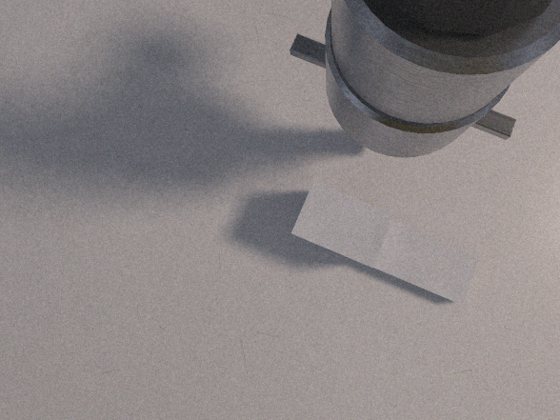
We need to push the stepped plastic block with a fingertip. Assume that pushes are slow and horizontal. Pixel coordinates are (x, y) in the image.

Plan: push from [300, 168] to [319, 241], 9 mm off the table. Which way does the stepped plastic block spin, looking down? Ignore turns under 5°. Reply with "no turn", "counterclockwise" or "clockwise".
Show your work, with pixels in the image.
In the image, it goes mostly down.
The center of mass is at [365, 235].
The push's line passes left of the center of mass.
Pushing down, left of the center of mass, turns it counterclockwise.
Answer: counterclockwise
